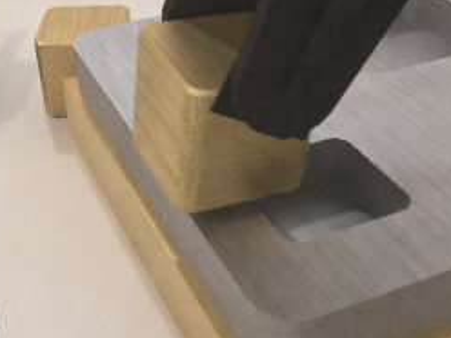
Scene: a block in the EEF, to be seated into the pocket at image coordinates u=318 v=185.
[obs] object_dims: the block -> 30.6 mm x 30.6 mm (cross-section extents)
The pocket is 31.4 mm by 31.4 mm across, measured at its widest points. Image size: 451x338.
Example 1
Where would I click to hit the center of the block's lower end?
(214, 163)
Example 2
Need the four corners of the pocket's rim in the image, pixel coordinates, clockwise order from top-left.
(225, 167), (341, 134), (419, 205), (290, 247)
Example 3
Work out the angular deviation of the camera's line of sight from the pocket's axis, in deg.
54°
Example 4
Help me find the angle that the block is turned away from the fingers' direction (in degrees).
25°
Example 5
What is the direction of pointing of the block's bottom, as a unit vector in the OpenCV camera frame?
[-0.10, 0.82, 0.56]
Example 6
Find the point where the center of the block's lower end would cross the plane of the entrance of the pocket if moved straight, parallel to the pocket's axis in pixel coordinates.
(214, 176)
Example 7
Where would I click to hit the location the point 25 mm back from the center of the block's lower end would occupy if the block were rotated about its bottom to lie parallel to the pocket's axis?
(211, 65)
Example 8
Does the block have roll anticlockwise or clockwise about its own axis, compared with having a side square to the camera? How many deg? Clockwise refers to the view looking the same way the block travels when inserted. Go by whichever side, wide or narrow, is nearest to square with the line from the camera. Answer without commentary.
Anticlockwise, 30°
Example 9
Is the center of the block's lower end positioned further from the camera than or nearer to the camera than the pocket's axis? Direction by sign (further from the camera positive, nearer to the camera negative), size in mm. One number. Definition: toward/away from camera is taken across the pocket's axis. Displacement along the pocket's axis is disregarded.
+2.9
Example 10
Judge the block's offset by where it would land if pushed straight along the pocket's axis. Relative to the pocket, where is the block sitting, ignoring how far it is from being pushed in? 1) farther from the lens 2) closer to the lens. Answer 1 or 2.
1
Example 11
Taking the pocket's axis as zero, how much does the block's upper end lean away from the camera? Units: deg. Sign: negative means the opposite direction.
-1
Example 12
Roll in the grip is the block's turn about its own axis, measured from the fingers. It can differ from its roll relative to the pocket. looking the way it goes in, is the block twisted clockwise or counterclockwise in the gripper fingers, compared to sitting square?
counterclockwise
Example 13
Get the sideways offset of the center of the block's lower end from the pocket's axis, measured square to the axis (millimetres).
23.6 mm
